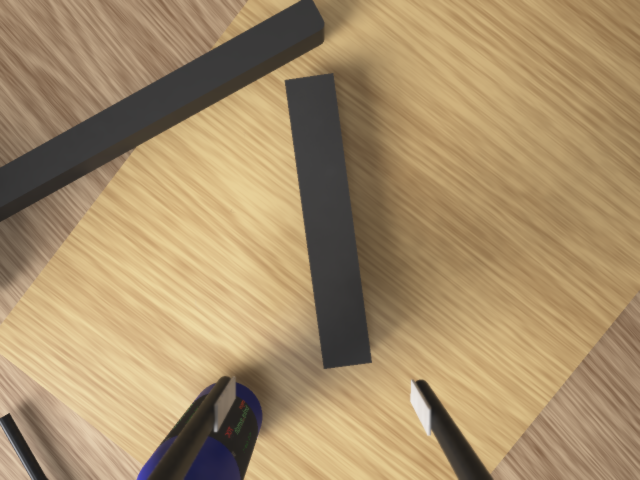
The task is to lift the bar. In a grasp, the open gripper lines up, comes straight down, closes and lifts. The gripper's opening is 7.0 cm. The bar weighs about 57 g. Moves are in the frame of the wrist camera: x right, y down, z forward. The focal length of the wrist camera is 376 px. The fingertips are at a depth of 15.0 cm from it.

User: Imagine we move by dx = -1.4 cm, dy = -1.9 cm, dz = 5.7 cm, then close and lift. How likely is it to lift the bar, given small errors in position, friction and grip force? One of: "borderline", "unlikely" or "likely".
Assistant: borderline

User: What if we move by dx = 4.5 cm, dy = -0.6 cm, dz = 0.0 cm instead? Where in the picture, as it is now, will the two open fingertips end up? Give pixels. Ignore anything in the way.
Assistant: (347, 371) and (523, 374)

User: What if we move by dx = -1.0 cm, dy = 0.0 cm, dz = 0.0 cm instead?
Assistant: (209, 387) and (384, 390)

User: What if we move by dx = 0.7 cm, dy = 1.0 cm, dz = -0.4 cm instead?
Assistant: (251, 417) and (432, 421)

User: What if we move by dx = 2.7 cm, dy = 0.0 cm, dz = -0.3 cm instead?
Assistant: (302, 390) and (481, 393)

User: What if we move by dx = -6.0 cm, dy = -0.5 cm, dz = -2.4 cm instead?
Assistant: (41, 400) and (248, 403)

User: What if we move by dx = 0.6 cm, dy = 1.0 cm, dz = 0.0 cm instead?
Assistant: (251, 413) and (426, 416)
